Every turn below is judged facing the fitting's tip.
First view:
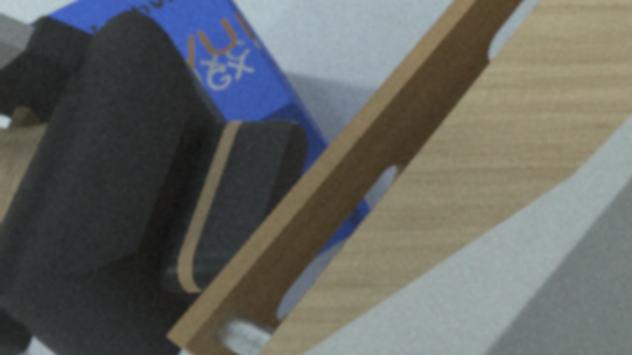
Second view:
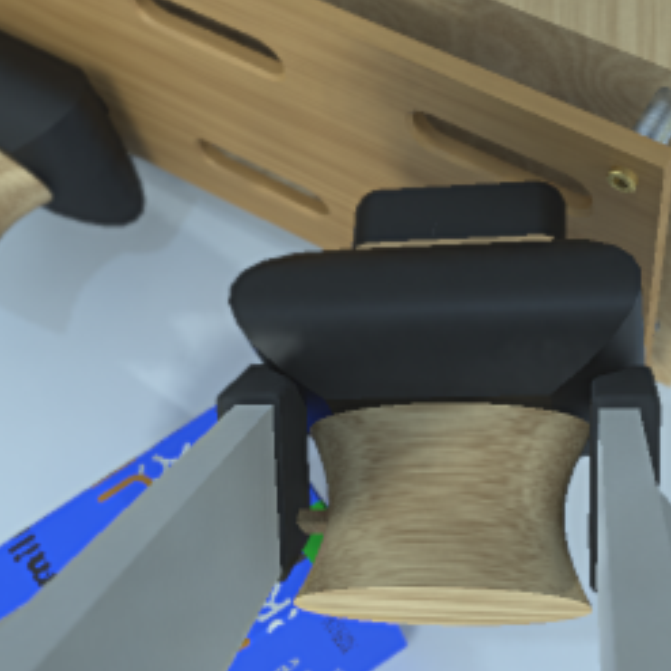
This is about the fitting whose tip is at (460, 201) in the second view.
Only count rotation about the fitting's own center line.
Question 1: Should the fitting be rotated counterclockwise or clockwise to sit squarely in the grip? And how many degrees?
4° counterclockwise
